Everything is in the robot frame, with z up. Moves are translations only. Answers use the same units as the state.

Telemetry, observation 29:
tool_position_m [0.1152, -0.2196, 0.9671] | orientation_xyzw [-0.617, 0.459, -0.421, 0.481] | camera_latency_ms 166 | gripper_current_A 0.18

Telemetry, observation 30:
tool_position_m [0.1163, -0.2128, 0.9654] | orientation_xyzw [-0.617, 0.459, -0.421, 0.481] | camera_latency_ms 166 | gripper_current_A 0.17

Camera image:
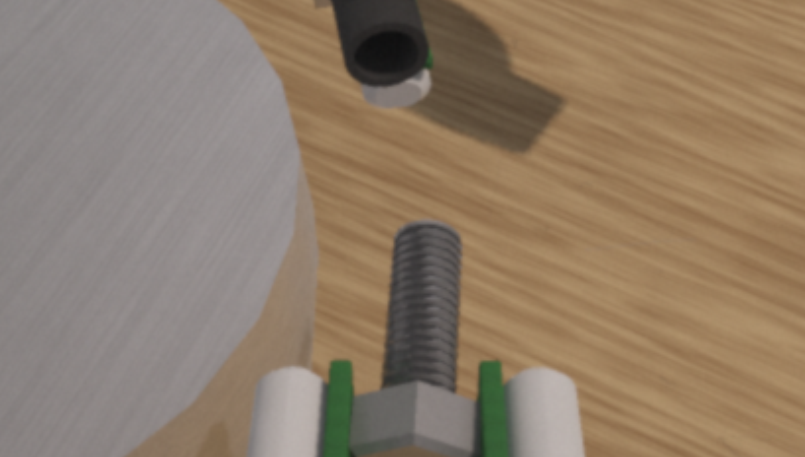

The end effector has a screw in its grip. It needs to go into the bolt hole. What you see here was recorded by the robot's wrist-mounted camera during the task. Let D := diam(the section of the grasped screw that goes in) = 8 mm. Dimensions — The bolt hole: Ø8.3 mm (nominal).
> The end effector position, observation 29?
[0.1152, -0.2196, 0.9671]
